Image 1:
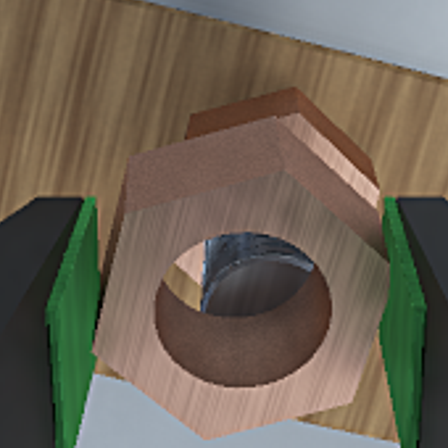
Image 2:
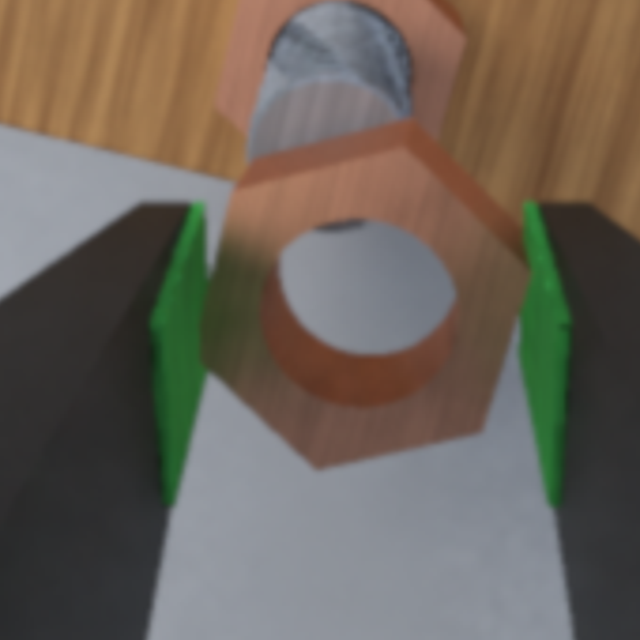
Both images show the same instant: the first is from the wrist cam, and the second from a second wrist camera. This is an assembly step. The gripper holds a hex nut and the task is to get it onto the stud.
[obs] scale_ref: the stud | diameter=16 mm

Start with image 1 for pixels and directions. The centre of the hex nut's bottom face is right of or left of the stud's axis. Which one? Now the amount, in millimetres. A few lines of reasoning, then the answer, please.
Leading end at [236, 247], stud at [271, 324]
Gap along the axis ≈ 3.0 mm
Pushed straight on, it lands at [236, 236]
Its miss has a component of 35.1 px left
Scale that way ≈ 9.52 px/mm
Offset = 35.1 / 9.52 = 3.7 mm
So: 3.7 mm left

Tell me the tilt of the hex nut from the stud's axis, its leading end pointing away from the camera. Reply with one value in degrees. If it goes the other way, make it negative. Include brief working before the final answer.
If it were straight, the hex nut would be seen about 21° from end-on
It's seen about 27° from end-on
Its tail end leans 27 - 21 = 6° away from the camera, so its leading end points toward the camera
So: -6

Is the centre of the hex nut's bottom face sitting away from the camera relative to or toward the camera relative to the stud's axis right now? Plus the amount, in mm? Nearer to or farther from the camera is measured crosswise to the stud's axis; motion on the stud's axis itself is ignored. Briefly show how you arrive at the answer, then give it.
Image 1: leading end at [236, 247], stud at [271, 324]
Image 2: leading end at [369, 269], stud at [329, 156]
Let g be the gap along the axis, d the offset away from image 1's camera, and s the offset to the right in image 1
s ≈ -3.7 mm
In image 1 it looks -7.9 mm out along the axis: 0.42 g + 0.91 d + 0.03 s = -7.9
In image 2 it looks 9.9 mm out along the axis: 0.3 g - 0.95 d + 0.11 s = 9.9
Solving: g = 2.9 mm, d = -9.9 mm
So: 9.9 mm toward
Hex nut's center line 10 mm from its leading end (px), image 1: [241, 294]
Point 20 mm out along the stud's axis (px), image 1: [274, 413]
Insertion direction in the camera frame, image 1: [0.00, -0.32, 0.95]
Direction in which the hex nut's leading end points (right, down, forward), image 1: [-0.06, -0.41, 0.91]
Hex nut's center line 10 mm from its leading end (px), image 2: [362, 302]
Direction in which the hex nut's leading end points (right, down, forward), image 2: [0.06, -0.23, 0.97]
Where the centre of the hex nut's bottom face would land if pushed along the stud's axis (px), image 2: [370, 258]
